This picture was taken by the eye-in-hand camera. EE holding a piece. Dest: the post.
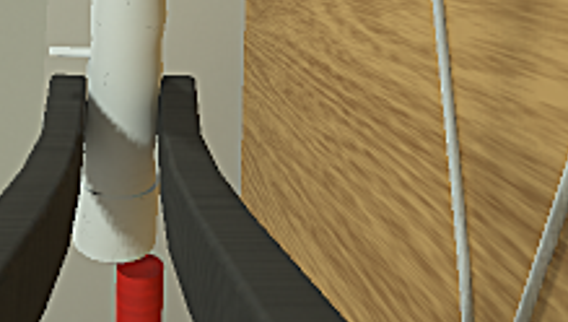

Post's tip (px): (140, 265)
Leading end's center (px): (114, 240)
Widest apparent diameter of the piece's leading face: 83 px
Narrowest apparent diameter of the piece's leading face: 47 px
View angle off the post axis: 59.0°
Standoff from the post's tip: 2 mm
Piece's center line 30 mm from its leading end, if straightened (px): (119, 30)
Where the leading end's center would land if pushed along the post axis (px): (113, 256)
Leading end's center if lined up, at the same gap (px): (140, 249)

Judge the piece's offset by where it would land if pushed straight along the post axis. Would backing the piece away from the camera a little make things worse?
Yes

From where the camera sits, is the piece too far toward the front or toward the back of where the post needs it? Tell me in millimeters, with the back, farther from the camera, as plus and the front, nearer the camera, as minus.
+2 mm

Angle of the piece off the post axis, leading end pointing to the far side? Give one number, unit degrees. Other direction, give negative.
1.7

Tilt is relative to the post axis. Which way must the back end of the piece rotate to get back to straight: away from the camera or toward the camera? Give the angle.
Away from the camera, 1.7°

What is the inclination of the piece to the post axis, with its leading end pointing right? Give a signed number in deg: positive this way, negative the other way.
-2.0
